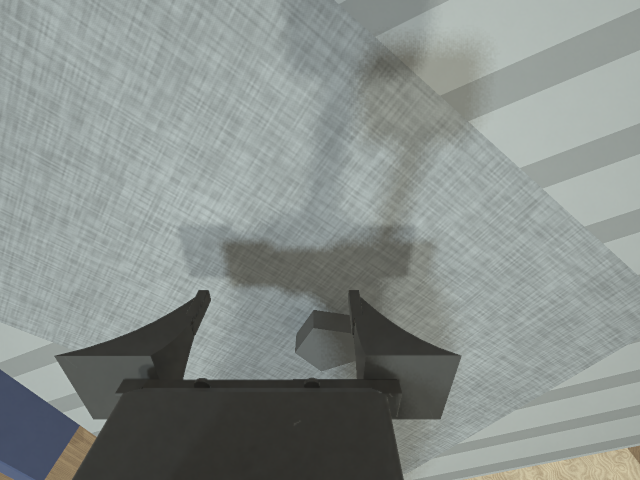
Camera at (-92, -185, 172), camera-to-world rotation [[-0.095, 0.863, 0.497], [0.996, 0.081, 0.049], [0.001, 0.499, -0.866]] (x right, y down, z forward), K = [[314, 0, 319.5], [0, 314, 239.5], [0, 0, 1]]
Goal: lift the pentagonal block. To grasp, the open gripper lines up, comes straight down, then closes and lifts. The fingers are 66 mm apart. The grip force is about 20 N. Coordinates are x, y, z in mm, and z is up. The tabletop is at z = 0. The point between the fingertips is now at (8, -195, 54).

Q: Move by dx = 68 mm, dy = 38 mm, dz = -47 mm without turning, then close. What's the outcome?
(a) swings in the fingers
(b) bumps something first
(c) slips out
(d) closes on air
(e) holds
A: e
